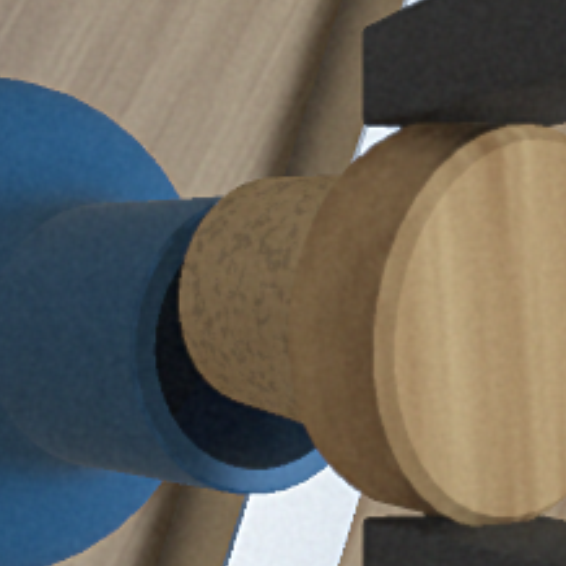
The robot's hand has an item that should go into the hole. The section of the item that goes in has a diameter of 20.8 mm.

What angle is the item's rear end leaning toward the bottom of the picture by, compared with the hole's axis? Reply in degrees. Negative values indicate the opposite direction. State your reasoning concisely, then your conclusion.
Leading end at (267, 291)
20 mm back along its center line: (445, 317)
If it were straight, that would be at (417, 294)
The difference has a component of 21.8 px toward the bottom of the picture
At about 13.52 px/mm, that's 21.8 / 13.52 = 1.6 mm
Its rear end leans asin(1.6 / 20) = 5° that way, so its leading end points toward the top of the picture
Answer: 5
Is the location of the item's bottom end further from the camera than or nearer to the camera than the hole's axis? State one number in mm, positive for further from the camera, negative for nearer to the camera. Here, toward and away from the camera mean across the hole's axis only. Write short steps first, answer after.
Leading end at (267, 291), hole at (263, 345)
Gap along the axis ≈ 6.4 mm
Pushed straight in, it lands at (226, 290)
Its miss has a component of 38.6 px nearer to the camera
Scale that way ≈ 9.81 px/mm
Offset = 38.6 / 9.81 = 3.9 mm
Answer: -3.9
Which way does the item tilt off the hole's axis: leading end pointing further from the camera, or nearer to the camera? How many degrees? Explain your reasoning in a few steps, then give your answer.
Leading end at (267, 291)
20 mm back along its center line: (445, 317)
If it were straight, that would be at (417, 294)
The difference has a component of 31.4 px further from the camera
At about 10.67 px/mm, that's 31.4 / 10.67 = 2.9 mm
Its rear end leans asin(2.9 / 20) = 8° that way, so its leading end points nearer to the camera
Answer: Nearer, 8°
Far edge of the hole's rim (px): (363, 348)
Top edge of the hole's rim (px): (268, 220)
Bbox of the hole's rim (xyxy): [155, 220, 363, 468]
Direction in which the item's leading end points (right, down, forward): [-0.65, -0.11, 0.76]
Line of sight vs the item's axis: 42°
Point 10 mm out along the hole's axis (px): (330, 349)
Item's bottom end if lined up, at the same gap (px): (304, 347)
